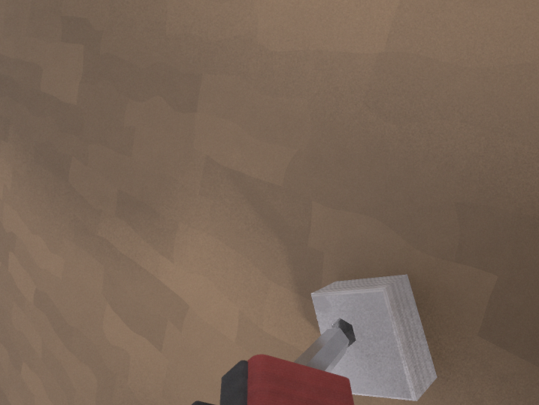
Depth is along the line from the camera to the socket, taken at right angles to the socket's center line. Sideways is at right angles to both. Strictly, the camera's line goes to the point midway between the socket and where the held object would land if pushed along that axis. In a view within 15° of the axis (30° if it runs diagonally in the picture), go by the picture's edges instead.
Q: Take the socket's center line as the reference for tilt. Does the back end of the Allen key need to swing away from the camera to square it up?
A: Yes

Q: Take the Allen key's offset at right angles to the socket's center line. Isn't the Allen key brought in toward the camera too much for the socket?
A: Yes
